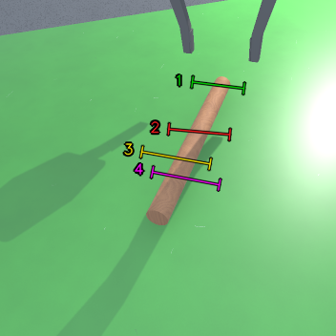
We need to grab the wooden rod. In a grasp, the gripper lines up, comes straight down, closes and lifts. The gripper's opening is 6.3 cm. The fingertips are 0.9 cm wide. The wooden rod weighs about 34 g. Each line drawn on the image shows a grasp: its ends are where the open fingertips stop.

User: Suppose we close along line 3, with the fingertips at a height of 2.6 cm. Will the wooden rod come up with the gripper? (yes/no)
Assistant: no
